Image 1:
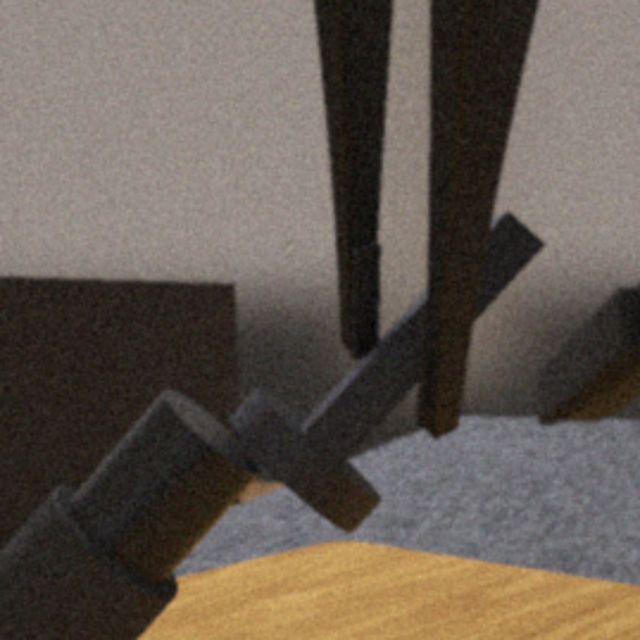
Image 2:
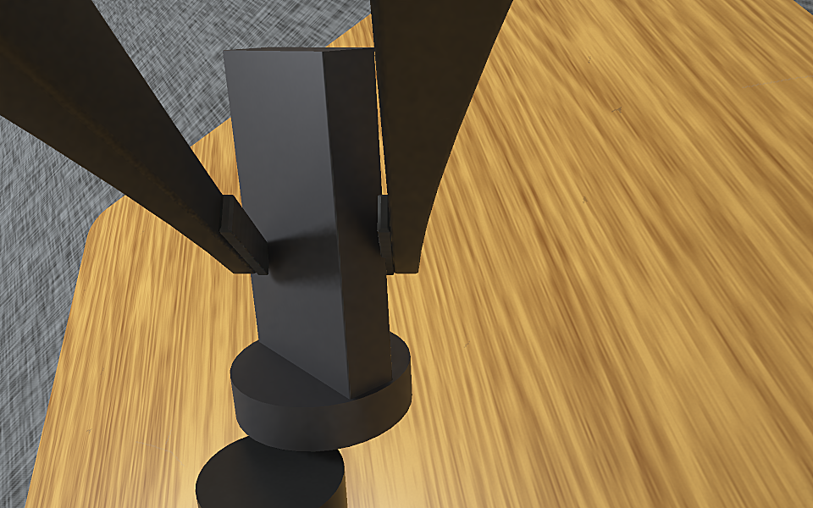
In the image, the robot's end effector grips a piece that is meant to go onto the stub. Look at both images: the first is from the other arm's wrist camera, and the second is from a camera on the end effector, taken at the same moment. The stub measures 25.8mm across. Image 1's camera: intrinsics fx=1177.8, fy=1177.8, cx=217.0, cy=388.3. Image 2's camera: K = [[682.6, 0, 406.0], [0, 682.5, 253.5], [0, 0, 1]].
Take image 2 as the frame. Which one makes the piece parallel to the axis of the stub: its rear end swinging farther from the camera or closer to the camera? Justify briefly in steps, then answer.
Leading end at (325, 400)
50 mm back along its center line: (302, 153)
If it were straight, that would be at (303, 155)
The difference has a component of 2.8 px farther from the camera
At about 1.31 px/mm, that's 2.8 / 1.31 = 2.1 mm
Its rear end leans asin(2.1 / 50) = 2° that way, so its leading end points closer to the camera
Answer: Closer

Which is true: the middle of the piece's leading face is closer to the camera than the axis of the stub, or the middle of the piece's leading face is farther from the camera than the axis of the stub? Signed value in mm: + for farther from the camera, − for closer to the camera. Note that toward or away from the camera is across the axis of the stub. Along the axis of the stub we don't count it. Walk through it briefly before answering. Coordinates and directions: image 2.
Image 2: leading end at (325, 400), stub at (271, 473)
Image 1: leading end at (290, 475), stub at (212, 431)
Let g be the gap along the axis, d the offset away from image 2's camera, and s the offset to the right in image 2
s ≈ 11.3 mm
In image 2 it looks 11.9 mm out along the axis: 0.79 g + 0.62 d - 0.03 s = 11.9
In image 1 it looks 3.8 mm out along the axis: 0.98 g + 0.16 d - 0.09 s = 3.8
Solving: g = 2.1 mm, d = 17.0 mm
Answer: +17.0

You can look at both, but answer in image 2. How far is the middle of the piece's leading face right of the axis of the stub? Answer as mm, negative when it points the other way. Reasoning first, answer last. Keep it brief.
Leading end at (325, 400), stub at (271, 473)
Gap along the axis ≈ 2.1 mm
Pushed straight on, it lands at (325, 409)
Its miss has a component of 61.0 px right
Scale that way ≈ 5.39 px/mm
Offset = 61.0 / 5.39 = 11.3 mm
Answer: +11.3
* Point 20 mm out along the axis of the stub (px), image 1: (277, 357)
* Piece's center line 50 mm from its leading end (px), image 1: (454, 297)
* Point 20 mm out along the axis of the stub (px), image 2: (258, 375)
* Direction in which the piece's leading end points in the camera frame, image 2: [0.04, 0.94, 0.33]
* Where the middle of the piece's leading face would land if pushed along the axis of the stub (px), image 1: (284, 482)
